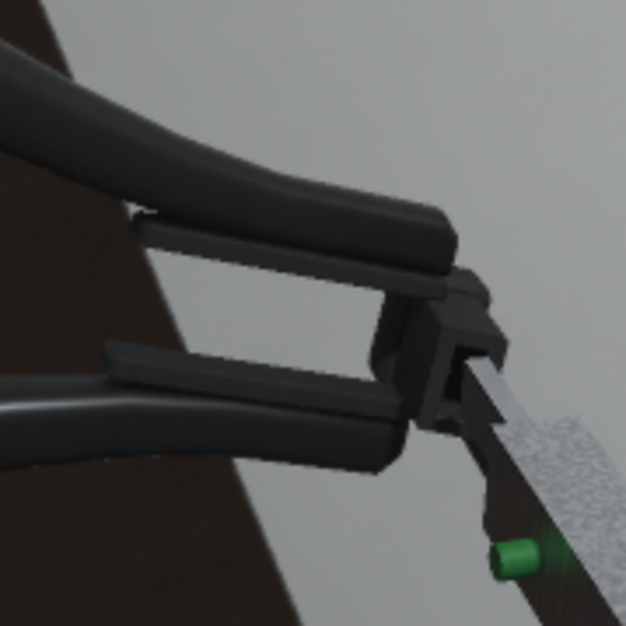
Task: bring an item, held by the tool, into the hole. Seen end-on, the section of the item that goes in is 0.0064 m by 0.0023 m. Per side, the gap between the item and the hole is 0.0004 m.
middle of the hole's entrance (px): [463, 384]
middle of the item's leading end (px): [473, 385]
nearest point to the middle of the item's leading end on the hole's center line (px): [473, 400]
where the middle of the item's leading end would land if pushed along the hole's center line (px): [462, 369]

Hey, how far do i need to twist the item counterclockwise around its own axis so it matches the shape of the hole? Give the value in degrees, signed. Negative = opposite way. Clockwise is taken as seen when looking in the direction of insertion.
-14.7

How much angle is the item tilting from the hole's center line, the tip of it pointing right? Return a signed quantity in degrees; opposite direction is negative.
-8.1

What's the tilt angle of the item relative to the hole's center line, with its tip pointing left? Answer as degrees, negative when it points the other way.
8.1

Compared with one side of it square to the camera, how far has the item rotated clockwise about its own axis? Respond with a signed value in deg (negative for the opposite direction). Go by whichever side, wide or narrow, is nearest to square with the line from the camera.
31.4

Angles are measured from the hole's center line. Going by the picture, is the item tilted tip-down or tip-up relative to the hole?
tip-up

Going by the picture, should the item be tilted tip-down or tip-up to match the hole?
tip-down

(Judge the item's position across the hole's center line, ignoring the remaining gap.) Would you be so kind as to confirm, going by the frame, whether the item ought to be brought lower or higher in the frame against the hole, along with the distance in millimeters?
Lower, 1.4 mm
